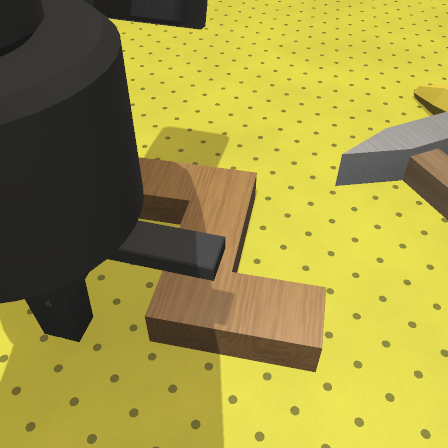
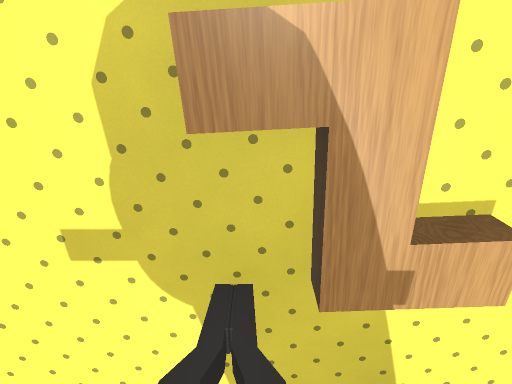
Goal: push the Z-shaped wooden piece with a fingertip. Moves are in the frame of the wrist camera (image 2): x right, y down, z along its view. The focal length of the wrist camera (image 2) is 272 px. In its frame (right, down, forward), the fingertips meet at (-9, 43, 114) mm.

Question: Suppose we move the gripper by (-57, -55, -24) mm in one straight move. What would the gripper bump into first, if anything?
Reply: Nothing

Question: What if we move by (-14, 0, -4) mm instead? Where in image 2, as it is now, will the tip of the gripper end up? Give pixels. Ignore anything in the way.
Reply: (199, 299)
